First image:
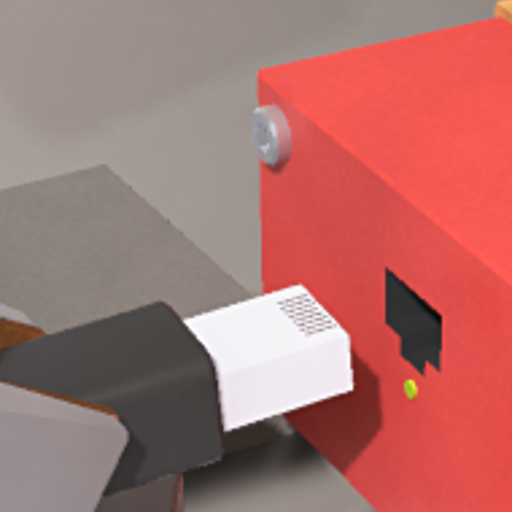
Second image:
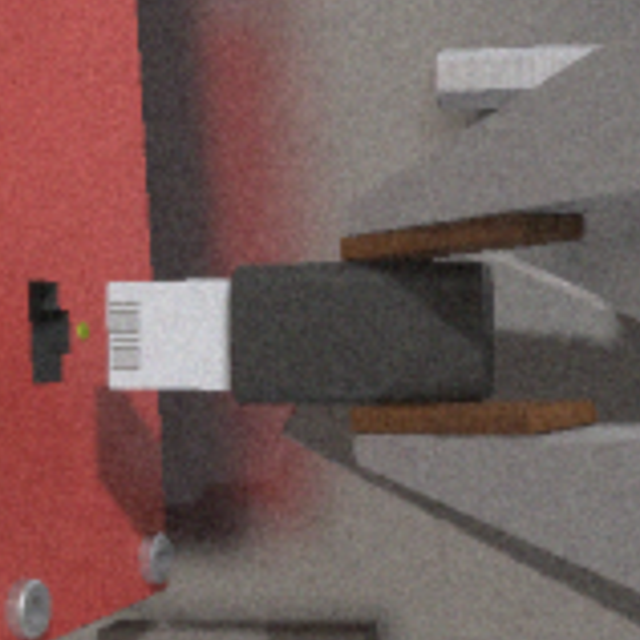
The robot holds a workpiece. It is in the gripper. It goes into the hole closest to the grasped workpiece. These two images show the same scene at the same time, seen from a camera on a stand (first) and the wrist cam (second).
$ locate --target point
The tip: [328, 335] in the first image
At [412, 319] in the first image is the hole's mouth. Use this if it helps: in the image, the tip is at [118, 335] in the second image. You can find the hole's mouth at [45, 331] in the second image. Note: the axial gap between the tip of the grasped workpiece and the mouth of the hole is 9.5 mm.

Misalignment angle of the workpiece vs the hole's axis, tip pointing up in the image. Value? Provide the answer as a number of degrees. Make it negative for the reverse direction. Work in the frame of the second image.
3

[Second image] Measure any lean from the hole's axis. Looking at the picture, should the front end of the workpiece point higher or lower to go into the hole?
lower

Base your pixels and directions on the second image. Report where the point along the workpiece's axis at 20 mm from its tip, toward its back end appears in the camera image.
[292, 333]

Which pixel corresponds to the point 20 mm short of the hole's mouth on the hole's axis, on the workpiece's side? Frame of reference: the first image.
[240, 366]

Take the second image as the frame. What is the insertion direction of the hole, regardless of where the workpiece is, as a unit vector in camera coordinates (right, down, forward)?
[-0.89, 0.08, 0.46]

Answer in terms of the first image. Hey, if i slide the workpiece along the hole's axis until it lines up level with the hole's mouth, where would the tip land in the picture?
[408, 314]

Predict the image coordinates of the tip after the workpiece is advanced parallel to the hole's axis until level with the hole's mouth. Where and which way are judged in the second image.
[45, 339]

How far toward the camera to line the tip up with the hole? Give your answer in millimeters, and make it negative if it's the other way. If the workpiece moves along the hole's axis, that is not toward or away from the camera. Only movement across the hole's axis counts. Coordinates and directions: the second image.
-0.2

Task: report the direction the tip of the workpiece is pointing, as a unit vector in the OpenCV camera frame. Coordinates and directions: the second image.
[-0.92, 0.03, 0.39]

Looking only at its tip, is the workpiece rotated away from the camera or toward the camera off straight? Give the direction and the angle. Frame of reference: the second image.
Toward the camera, 5°
